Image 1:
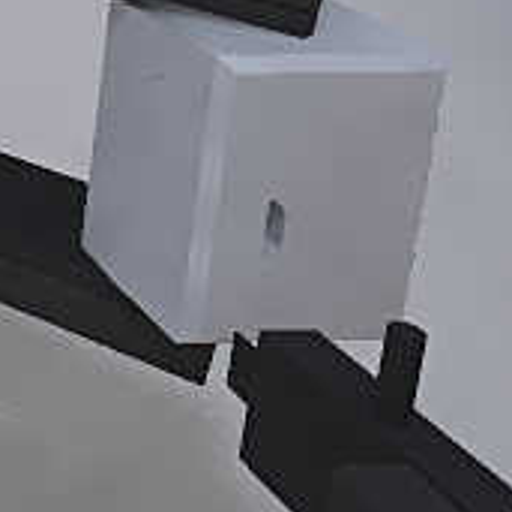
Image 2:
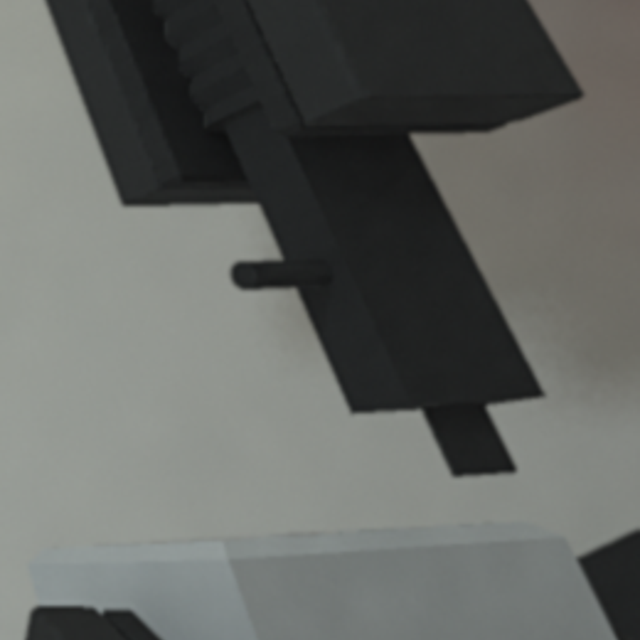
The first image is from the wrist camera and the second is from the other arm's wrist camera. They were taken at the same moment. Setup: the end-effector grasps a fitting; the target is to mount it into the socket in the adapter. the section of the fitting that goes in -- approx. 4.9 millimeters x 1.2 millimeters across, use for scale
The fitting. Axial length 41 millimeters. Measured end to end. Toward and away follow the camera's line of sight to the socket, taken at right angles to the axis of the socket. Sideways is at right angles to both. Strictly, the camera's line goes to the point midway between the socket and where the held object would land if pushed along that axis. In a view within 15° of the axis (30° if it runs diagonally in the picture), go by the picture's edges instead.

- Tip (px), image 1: (237, 357)
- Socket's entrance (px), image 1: (274, 229)
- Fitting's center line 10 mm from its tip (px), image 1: (328, 441)
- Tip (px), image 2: (480, 475)
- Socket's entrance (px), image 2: (331, 532)
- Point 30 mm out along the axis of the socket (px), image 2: (171, 140)
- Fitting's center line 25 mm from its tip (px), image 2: (321, 143)
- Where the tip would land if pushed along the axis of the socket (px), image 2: (502, 522)
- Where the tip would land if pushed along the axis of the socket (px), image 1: (212, 334)
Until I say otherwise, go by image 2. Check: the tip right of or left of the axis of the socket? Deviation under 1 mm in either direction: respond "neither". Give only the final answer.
Right
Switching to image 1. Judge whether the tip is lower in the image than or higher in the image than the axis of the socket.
Lower
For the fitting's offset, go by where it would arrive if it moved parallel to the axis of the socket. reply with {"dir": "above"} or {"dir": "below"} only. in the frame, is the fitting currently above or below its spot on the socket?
{"dir": "below"}
